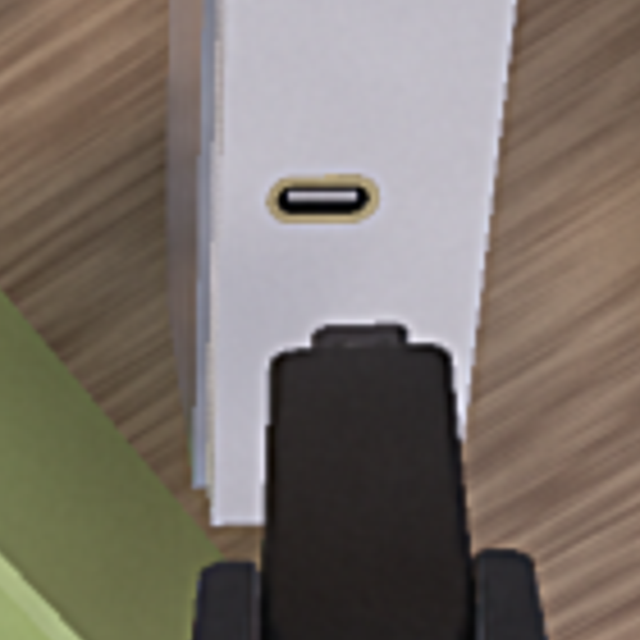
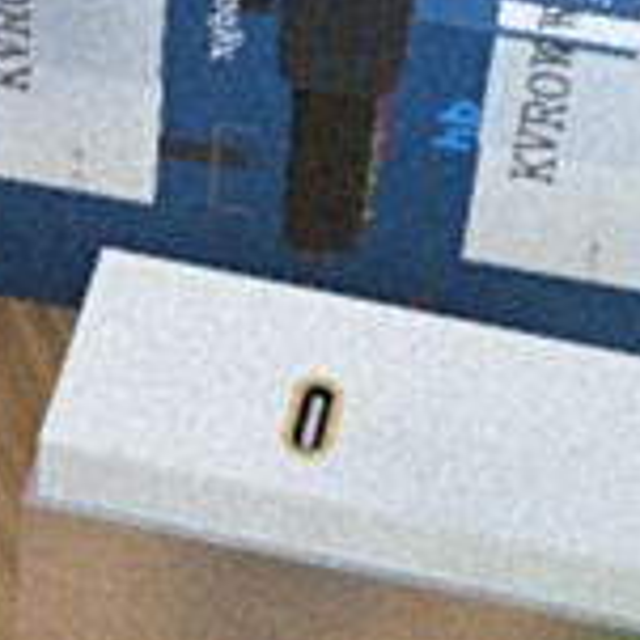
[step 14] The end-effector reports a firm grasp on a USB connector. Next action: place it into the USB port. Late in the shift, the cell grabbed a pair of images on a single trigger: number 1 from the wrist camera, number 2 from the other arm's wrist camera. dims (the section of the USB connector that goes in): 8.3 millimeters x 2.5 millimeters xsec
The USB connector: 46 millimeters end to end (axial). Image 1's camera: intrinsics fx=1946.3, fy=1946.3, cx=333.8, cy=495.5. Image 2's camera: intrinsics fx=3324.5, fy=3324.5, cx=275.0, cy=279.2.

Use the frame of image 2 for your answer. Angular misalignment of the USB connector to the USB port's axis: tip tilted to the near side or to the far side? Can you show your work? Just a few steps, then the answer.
If it were straight, the USB connector would be seen about 44° from end-on
It's seen about 36° from end-on
Its back end leans 44 - 36 = 8° to the near side, so its tip points to the far side
Final answer: far side
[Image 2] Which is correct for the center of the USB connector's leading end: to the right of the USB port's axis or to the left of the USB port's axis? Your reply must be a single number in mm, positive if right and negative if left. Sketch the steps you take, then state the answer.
Tip at [321, 233], USB port at [312, 417]
Gap along the axis ≈ 26.2 mm
Pushed straight in, it lands at [297, 419]
Its miss has a component of 15.2 px left
Scale that way ≈ 10.2 px/mm
Offset = 15.2 / 10.2 = 1.5 mm
Final answer: -1.5
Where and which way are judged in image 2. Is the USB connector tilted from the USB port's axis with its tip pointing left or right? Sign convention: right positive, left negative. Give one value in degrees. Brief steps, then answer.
Tip at [321, 233]
10 mm back along its center line: [328, 168]
If it were straight, that would be at [331, 156]
The difference has a component of 1.3 px left
At about 11.11 px/mm, that's 1.3 / 11.11 = 0.1 mm
Its back end leans asin(0.1 / 10) = 1° that way, so its tip points right
Final answer: 1
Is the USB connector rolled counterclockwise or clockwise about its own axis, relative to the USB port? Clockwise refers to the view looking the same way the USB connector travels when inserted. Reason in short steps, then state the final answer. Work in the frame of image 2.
Across its tip, its midline runs from [307, 232] to [334, 235]
Matched to the USB port, that would run from [307, 230] to [334, 236]
So it's rolled about 6° counterclockwise
Final answer: counterclockwise
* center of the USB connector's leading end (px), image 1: [360, 335]
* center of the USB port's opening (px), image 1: [323, 199]
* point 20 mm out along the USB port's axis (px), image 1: [355, 310]
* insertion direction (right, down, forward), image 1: [-0.14, -0.61, 0.78]
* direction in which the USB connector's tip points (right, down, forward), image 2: [-0.05, 0.58, 0.81]
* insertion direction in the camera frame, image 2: [-0.08, 0.68, 0.73]
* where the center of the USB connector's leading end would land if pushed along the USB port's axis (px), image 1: [317, 186]
